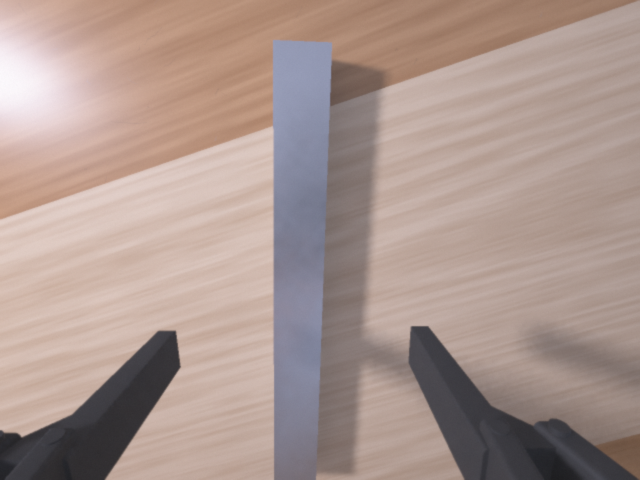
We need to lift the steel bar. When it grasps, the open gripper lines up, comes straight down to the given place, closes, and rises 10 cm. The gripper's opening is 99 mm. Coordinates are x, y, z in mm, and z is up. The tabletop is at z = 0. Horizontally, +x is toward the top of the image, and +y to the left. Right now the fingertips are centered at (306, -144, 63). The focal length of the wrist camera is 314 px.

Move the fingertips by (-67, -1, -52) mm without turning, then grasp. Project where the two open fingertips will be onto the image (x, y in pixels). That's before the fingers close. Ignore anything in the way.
(225, 396) and (380, 393)

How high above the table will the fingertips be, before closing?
10 mm

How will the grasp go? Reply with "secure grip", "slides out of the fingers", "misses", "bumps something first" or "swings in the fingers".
swings in the fingers

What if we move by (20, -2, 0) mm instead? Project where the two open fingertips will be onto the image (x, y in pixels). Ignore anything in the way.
(178, 305) and (417, 301)

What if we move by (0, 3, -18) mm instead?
(187, 327) and (392, 324)

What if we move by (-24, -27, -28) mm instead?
(256, 359) and (440, 356)

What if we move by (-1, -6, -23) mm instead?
(210, 325) and (408, 321)

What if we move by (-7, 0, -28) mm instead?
(202, 330) and (393, 327)
